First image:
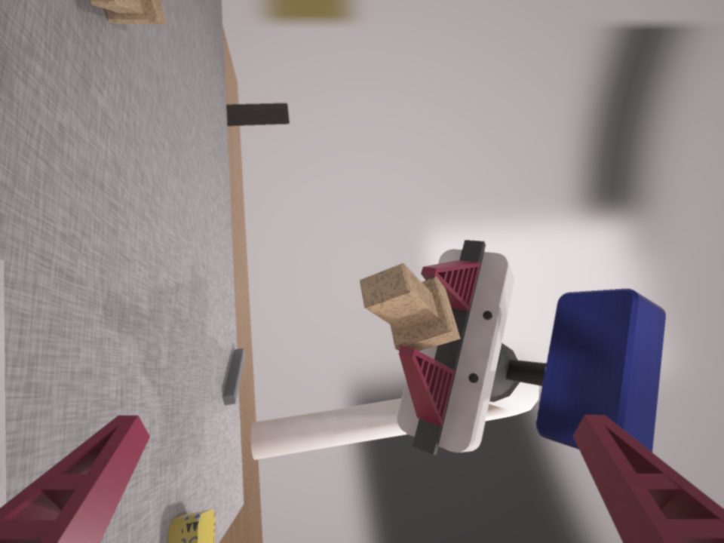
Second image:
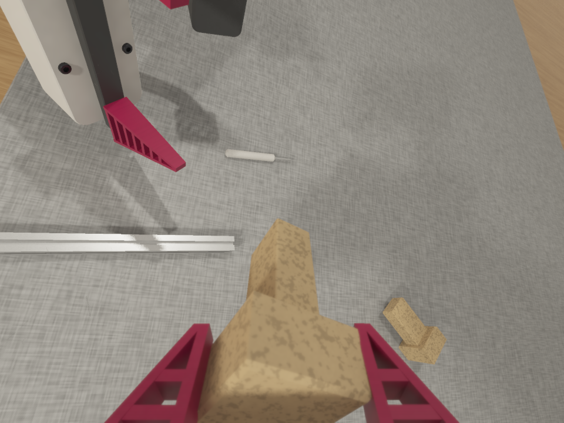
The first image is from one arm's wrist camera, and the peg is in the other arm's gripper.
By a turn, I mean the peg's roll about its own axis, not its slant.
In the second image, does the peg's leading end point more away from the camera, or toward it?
Away

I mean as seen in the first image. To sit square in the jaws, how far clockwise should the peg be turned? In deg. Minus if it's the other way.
30

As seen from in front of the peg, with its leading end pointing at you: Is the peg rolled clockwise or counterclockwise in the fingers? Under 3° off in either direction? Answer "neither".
Counterclockwise

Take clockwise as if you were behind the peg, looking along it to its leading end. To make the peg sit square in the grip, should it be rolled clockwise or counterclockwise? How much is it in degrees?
30° counterclockwise

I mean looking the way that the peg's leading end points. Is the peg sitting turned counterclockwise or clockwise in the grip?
Clockwise
